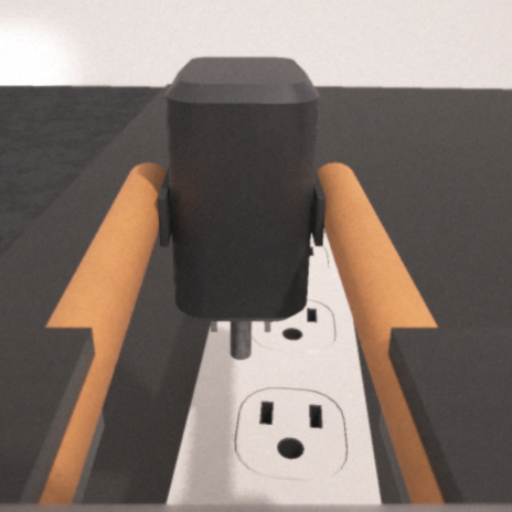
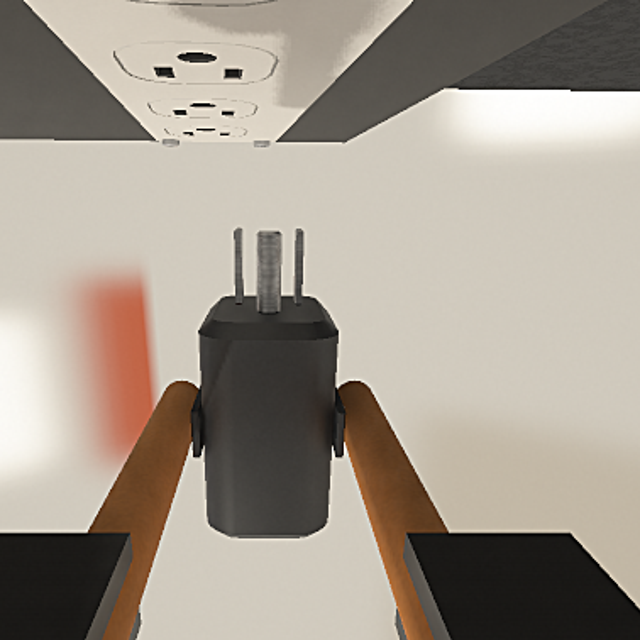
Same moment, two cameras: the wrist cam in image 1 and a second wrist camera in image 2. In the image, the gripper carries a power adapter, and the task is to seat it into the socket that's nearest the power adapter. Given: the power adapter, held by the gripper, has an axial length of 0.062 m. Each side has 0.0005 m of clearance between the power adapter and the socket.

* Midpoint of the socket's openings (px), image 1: (290, 429)
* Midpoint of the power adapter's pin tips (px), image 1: (240, 338)
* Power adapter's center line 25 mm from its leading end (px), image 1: (241, 243)
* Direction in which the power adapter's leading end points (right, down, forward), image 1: [-0.01, 0.92, 0.38]
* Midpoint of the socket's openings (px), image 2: (198, 66)
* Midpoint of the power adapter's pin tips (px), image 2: (269, 229)
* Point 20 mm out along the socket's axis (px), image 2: (203, 189)
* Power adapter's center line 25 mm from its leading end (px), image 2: (268, 352)
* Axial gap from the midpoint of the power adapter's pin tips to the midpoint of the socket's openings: 27.4 mm
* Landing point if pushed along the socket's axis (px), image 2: (269, 67)
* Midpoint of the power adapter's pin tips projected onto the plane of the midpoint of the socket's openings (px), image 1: (240, 428)
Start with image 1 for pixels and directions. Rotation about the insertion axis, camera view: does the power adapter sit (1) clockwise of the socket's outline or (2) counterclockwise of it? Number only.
2
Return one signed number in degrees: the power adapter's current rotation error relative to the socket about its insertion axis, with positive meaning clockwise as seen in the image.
-5
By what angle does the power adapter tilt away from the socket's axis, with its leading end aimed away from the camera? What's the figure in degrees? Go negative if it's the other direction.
0
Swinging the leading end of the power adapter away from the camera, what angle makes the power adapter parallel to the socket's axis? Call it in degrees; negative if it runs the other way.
0
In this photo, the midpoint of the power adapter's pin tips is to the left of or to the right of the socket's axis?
Left
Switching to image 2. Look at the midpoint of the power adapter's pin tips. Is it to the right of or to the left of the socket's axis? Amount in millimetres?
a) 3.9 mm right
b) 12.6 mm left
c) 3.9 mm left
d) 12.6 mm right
d
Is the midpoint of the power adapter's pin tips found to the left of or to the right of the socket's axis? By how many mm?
Right, 12.6 mm
